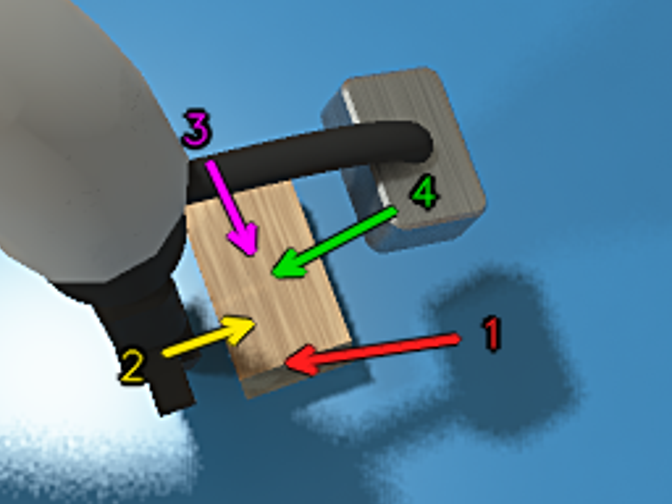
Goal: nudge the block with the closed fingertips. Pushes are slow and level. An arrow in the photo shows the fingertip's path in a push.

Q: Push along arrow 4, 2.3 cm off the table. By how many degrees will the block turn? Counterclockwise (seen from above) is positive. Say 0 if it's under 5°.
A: 0
